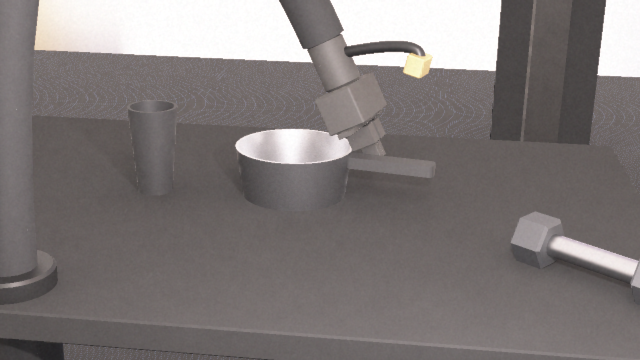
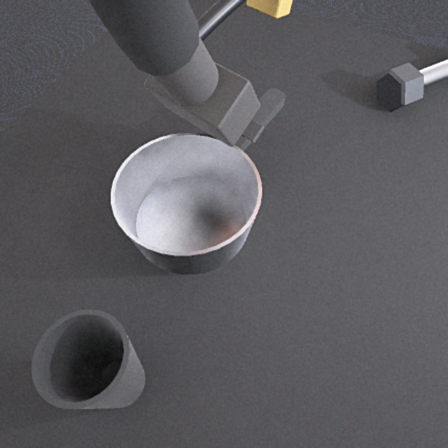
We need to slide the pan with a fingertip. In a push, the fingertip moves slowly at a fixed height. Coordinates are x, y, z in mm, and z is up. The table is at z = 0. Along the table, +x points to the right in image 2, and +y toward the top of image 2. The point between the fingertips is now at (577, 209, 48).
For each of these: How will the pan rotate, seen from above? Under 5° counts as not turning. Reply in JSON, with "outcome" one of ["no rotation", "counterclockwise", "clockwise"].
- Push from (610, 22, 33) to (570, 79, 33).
{"outcome": "no rotation"}
